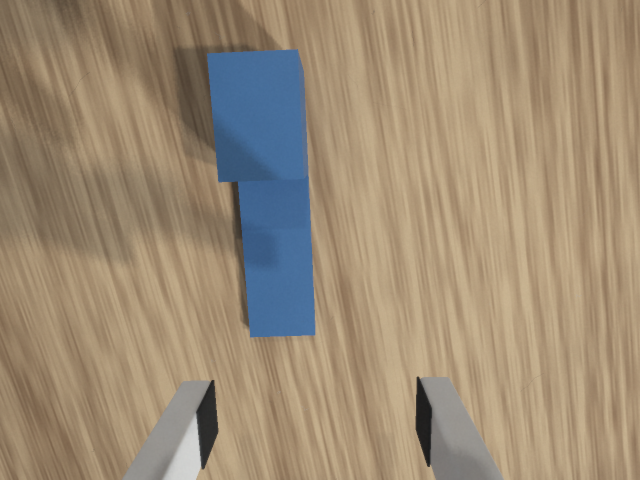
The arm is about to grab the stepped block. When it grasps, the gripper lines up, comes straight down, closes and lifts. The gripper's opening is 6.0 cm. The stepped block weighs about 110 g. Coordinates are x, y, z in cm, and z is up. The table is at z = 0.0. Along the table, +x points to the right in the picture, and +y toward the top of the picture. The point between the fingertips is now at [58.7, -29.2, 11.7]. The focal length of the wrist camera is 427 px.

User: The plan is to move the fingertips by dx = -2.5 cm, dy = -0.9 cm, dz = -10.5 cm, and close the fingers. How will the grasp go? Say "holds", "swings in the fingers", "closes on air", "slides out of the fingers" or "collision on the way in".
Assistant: closes on air

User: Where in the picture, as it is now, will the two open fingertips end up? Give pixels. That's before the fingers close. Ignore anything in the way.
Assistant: [220, 308] and [330, 306]

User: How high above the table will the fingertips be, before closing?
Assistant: 1.2 cm

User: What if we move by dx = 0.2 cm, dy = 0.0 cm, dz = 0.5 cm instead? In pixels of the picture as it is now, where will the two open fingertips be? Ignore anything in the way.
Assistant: [218, 416] and [425, 413]

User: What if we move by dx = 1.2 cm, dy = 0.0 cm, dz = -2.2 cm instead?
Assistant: [267, 369] and [438, 366]

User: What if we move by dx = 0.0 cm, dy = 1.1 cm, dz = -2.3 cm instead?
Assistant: [231, 337] and [403, 335]

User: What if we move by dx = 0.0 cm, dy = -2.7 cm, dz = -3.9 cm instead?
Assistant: [243, 410] and [393, 408]
